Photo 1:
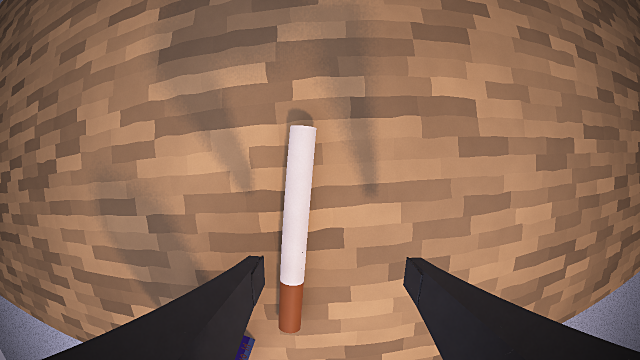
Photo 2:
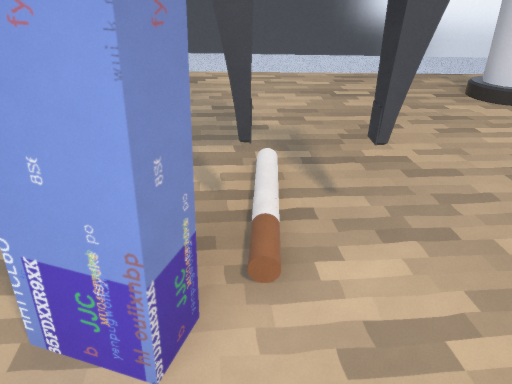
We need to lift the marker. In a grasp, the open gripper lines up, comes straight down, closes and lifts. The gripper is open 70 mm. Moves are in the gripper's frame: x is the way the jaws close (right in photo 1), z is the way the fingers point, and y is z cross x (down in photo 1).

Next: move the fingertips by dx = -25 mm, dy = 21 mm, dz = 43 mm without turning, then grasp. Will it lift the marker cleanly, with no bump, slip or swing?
Yes

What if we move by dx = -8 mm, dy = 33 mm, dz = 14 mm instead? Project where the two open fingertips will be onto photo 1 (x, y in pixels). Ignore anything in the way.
[259, 308] and [378, 311]

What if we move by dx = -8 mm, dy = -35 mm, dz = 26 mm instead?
[259, 192] and [383, 195]

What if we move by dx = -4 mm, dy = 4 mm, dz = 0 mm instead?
[256, 277] and [395, 279]
